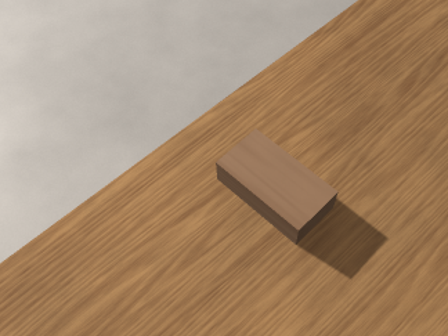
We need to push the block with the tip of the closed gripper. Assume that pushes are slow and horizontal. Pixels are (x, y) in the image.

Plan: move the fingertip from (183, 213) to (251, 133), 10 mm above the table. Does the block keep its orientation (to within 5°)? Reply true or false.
false
